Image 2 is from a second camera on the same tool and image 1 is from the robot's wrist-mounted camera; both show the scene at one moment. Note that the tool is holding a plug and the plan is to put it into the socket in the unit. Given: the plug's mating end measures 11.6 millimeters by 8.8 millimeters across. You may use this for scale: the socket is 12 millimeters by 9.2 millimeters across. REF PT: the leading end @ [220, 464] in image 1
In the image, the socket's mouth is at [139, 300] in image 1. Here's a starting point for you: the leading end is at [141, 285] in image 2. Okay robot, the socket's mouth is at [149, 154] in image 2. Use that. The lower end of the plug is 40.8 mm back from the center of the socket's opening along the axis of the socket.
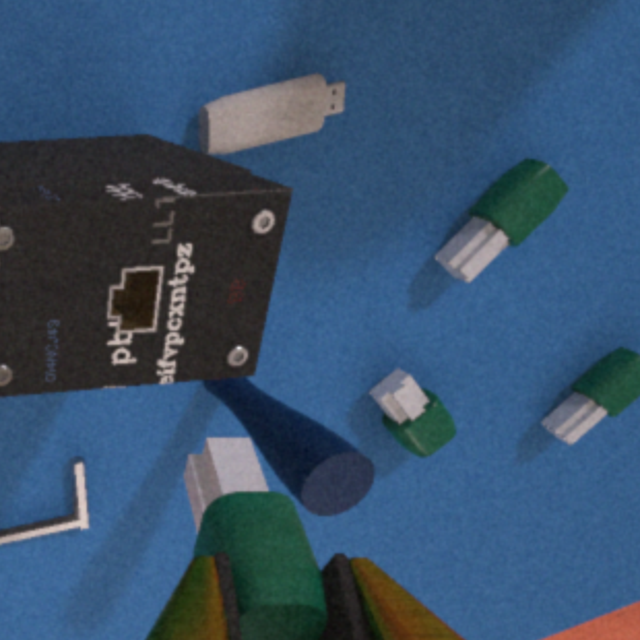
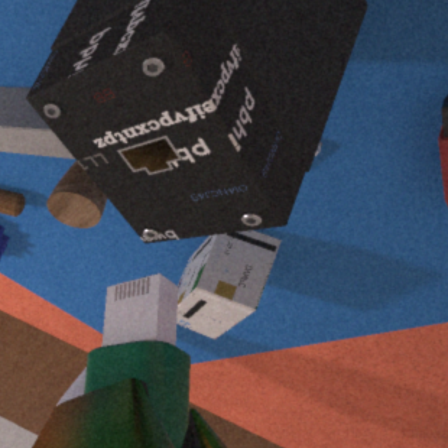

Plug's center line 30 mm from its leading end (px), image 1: [266, 614]
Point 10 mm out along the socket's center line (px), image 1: [157, 317]
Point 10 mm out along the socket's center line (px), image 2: [134, 186]
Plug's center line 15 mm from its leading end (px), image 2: [137, 353]
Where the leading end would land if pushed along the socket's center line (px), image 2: [205, 136]
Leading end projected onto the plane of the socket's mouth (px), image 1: [135, 366]
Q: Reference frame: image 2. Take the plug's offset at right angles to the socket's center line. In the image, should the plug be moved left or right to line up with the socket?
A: Left
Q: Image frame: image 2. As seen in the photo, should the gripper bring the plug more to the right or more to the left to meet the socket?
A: It should bring it more to the left.
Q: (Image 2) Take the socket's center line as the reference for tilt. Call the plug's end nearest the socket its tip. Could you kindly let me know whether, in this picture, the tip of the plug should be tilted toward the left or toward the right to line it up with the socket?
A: The tip should be tilted toward the right.
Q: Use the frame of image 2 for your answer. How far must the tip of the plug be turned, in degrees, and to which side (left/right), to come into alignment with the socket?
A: 16 degrees, right
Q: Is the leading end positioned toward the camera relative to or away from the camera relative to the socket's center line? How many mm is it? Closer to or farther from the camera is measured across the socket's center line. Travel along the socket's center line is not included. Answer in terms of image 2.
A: Toward, 10.0 mm
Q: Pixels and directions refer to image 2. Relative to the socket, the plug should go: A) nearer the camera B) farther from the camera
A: B
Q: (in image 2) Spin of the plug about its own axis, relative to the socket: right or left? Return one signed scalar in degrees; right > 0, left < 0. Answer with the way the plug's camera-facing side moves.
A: -2
